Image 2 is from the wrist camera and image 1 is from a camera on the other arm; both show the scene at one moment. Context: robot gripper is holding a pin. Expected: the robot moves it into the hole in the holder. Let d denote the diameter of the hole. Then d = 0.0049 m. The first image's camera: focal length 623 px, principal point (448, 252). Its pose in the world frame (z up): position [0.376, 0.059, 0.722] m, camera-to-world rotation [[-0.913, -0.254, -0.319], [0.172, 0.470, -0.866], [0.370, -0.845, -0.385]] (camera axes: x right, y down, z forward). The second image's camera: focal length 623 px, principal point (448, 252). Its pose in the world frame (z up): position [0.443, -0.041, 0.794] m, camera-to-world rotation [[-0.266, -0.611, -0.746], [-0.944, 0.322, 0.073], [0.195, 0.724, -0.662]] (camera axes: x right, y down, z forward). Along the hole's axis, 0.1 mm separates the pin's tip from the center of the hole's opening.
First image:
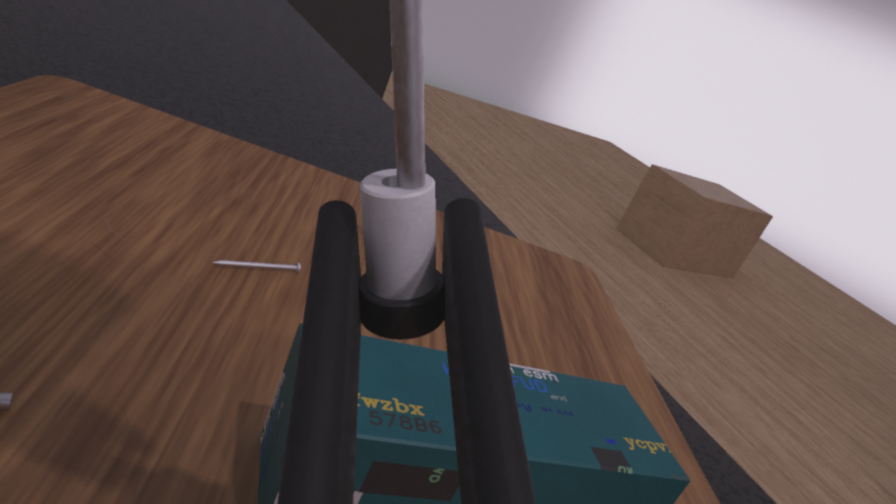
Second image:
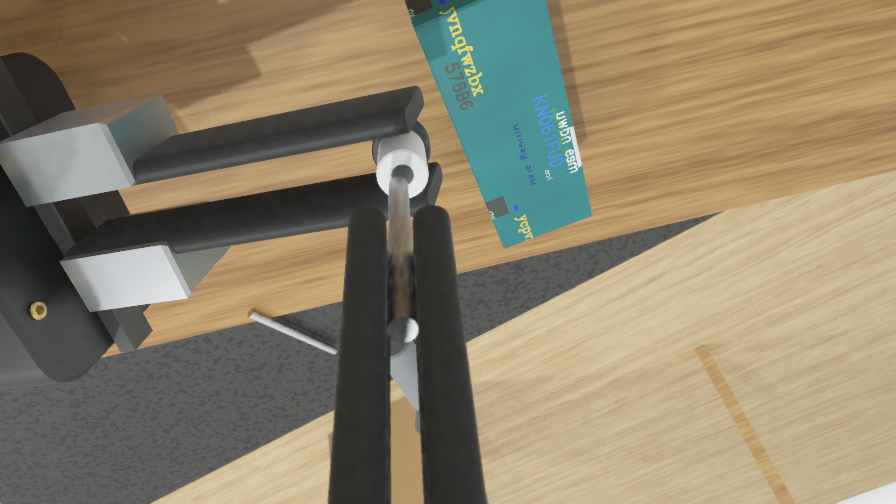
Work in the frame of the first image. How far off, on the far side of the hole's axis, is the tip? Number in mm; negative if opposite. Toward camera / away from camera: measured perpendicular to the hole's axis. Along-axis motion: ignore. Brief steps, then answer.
The first image: tip at (411, 183), hole at (397, 181)
The second image: tip at (398, 185), hole at (402, 175)
Let g be the gap along the axis, d the offset away from the first image's camera, and s the offset to the right in the first image
s ≈ 2.0 mm
In the first image it looks -0.4 mm out along the axis: 0.93 g + 0.37 d = -0.4
In the second image it looks -1.0 mm across the axis (right is positive): 0.98 d + 0.21 s = -1.0
Solving: g = 0.1 mm, d = -1.4 mm
So: -1.4
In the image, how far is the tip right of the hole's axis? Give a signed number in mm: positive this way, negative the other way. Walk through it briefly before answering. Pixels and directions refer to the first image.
Tip at (411, 183), hole at (397, 181)
Gap along the axis ≈ 0.1 mm
Pushed straight in, it lands at (411, 184)
Its miss has a component of 13.7 px right
Scale that way ≈ 6.8 px/mm
Offset = 13.7 / 6.8 = 2.0 mm
So: 2.0
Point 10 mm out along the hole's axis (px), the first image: (394, 114)
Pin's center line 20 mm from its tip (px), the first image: (407, 41)
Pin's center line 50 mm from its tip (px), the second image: (401, 305)
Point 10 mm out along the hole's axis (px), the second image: (403, 191)
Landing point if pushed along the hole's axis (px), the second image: (398, 185)
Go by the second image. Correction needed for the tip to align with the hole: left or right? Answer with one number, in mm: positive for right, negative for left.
1.0
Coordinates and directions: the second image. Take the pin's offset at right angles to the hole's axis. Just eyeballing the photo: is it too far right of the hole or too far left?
It's too far left.
